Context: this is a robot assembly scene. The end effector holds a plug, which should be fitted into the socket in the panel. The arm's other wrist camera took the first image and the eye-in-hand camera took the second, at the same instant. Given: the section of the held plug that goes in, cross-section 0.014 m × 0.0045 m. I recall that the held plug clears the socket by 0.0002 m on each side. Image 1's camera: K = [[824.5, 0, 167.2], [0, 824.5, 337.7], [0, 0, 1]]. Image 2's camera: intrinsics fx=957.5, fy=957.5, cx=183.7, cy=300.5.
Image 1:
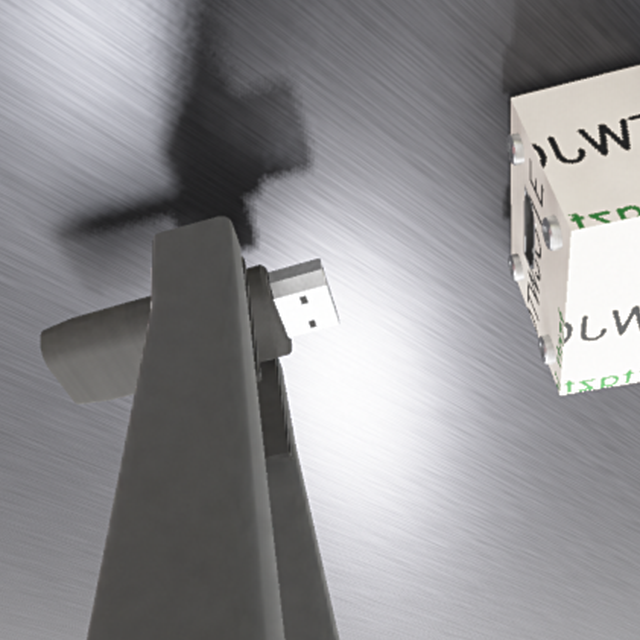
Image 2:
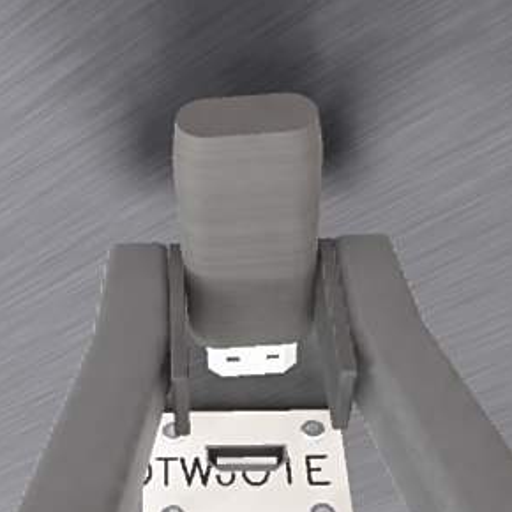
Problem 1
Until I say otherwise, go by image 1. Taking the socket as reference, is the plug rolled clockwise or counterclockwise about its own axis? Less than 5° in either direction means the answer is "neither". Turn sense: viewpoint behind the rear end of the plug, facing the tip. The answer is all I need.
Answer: neither
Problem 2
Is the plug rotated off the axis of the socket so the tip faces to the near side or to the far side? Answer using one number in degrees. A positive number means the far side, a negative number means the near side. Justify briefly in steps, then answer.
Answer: Tip at [331, 295]
30 mm back along its center line: [163, 340]
If it were straight, that would be at [160, 331]
The difference has a component of 0.4 px to the far side
At about 1.39 px/mm, that's 0.4 / 1.39 = 0.3 mm
Its rear end leans asin(0.3 / 30) = 1° that way, so its tip points to the near side
Answer: -1
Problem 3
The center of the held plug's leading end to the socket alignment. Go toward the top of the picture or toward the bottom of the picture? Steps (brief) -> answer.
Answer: Tip at [331, 295], socket at [529, 233]
Gap along the axis ≈ 32.4 mm
Pushed straight in, it lands at [537, 252]
Its miss has a component of 20.4 px toward the bottom of the picture
Scale that way ≈ 6.31 px/mm
Offset = 20.4 / 6.31 = 3.2 mm
Answer: up
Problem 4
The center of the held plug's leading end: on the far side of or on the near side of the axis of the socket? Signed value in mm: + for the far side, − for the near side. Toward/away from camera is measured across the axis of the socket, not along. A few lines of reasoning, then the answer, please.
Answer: Image 1: tip at [331, 295], socket at [529, 233]
Image 2: tip at [252, 363], socket at [246, 458]
Let g be the gap along the axis, d the offset away from image 1's camera, and s the offset downward in image 1
s ≈ 3.2 mm
In image 1 it looks 31.2 mm out along the axis: 0.98 g + 0.19 d = 31.2
In image 2 it looks 0.2 mm across the axis (right is positive): -0.79 d - 0.61 s = 0.2
Solving: g = 32.4 mm, d = -2.7 mm
Answer: -2.7
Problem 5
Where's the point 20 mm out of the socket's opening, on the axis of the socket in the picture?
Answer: [402, 260]
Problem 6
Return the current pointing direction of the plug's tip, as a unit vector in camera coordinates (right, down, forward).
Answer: [0.94, -0.25, -0.25]
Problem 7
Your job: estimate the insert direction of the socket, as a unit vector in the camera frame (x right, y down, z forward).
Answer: [0.95, -0.20, -0.24]
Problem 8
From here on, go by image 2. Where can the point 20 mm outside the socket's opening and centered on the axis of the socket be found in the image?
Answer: [249, 391]
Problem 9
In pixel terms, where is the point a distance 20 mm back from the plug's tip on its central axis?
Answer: [250, 278]
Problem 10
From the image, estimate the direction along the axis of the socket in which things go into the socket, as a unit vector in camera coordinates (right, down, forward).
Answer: [0.02, 0.70, 0.71]
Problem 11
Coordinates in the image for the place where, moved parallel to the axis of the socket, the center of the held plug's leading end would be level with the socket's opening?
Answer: [247, 477]
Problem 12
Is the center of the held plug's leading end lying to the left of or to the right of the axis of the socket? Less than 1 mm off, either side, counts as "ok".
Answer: ok
